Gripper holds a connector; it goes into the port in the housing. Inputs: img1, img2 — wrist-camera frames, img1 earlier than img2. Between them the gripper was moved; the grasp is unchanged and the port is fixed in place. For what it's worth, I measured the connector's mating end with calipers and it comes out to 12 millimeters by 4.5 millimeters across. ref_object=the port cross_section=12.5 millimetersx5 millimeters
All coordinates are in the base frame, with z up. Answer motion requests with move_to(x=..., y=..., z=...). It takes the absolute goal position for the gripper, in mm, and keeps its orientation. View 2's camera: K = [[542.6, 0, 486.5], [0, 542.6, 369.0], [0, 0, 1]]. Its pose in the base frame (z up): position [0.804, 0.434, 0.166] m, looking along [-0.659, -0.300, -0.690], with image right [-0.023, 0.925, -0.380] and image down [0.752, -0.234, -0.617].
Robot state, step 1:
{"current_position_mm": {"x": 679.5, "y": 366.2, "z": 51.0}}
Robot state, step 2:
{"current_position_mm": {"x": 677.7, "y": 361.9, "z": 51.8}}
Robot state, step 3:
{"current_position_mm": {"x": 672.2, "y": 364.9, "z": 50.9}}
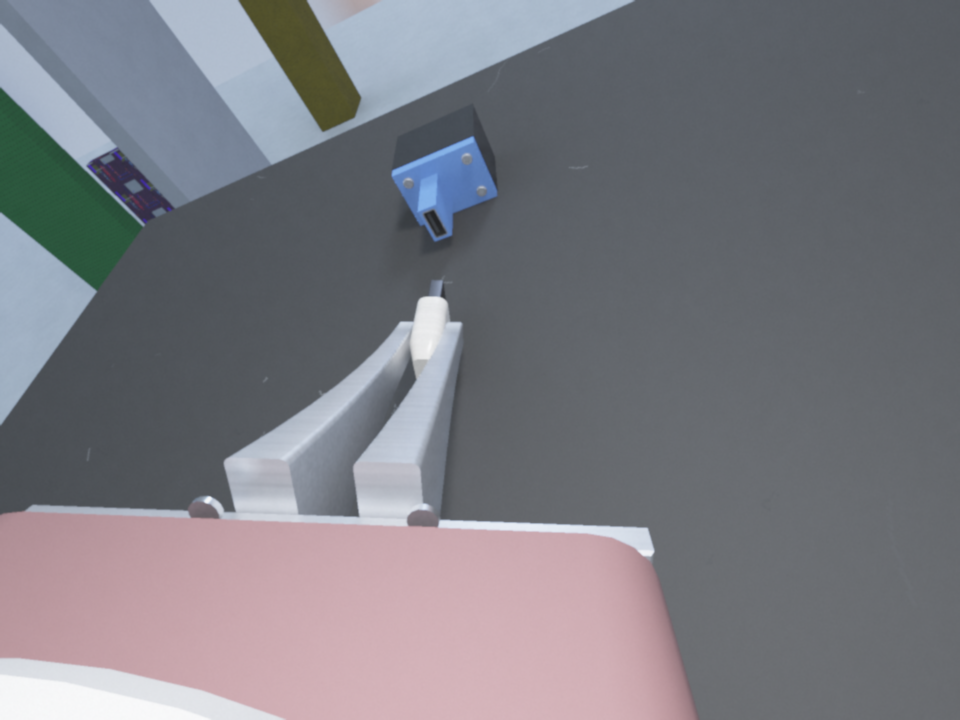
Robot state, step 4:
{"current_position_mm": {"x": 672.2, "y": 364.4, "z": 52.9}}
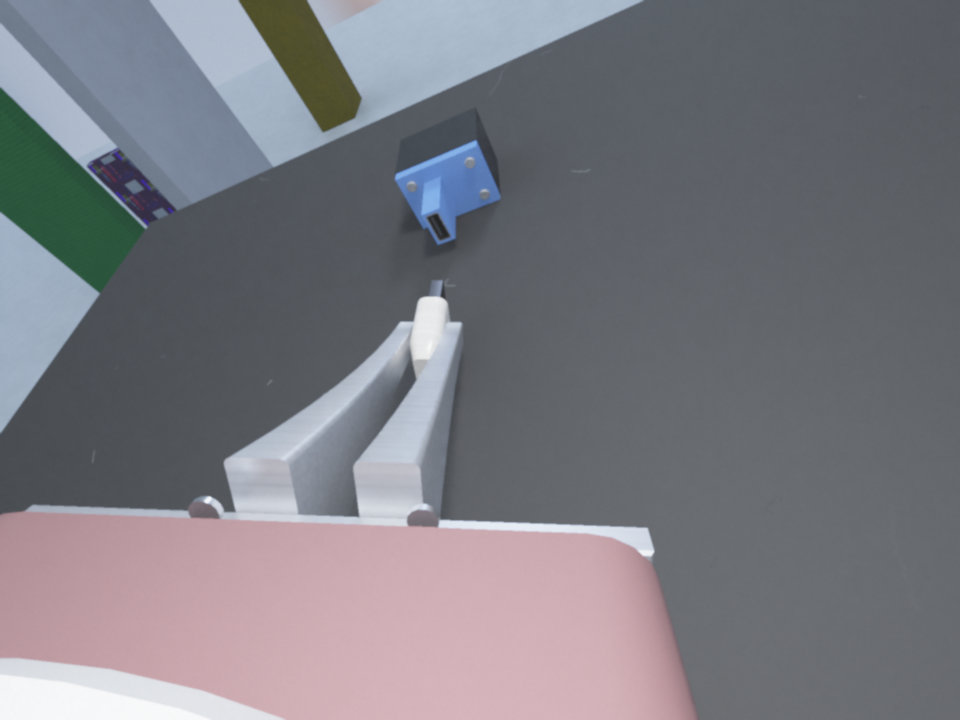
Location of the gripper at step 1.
{"x": 679.5, "y": 366.2, "z": 51.0}

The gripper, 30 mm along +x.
move_to(x=702.2, y=364.4, z=52.9)

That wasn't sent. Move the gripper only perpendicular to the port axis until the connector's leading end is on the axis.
move_to(x=672.3, y=362.5, z=52.2)
